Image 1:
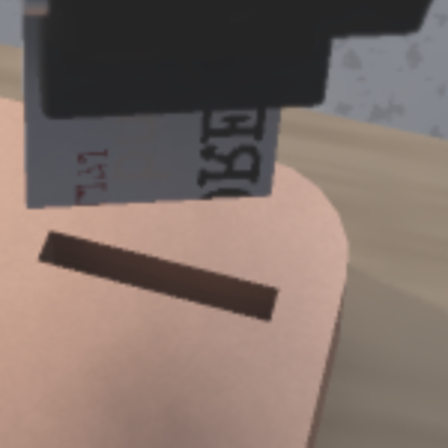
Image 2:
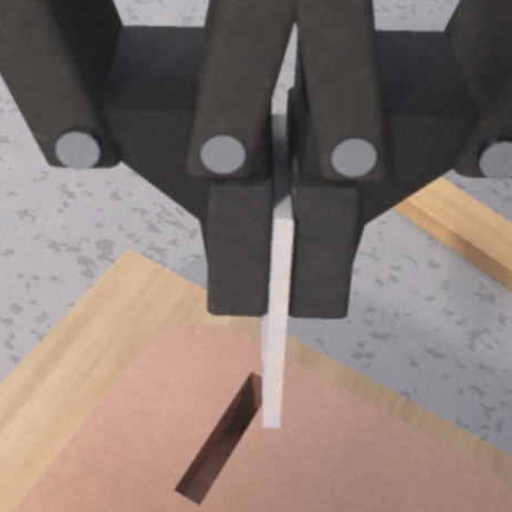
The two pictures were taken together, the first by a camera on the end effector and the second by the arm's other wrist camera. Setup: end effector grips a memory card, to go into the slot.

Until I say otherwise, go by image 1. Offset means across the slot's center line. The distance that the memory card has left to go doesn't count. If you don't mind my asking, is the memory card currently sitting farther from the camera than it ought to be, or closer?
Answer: closer
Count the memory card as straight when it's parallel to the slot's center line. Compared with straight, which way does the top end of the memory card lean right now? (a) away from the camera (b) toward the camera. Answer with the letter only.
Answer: a
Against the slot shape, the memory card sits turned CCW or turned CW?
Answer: CCW
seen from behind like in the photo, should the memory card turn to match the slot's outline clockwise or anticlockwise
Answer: clockwise
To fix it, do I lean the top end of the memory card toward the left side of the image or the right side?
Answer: Left side
